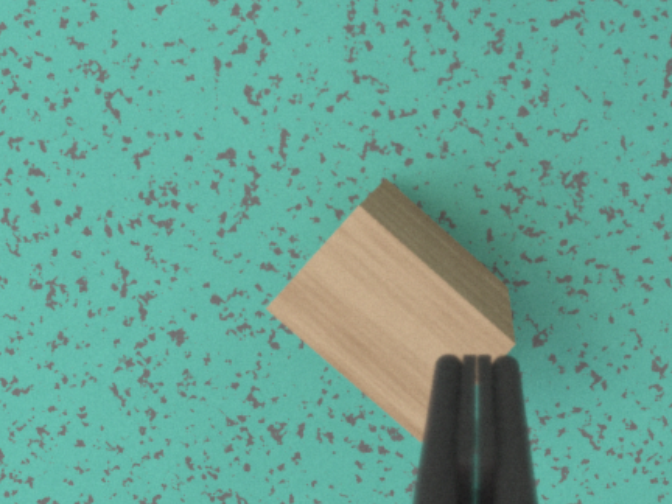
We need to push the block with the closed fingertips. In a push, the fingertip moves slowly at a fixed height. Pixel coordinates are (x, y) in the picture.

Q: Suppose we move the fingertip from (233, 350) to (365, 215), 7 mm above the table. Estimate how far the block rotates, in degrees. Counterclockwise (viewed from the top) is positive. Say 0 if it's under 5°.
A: -55
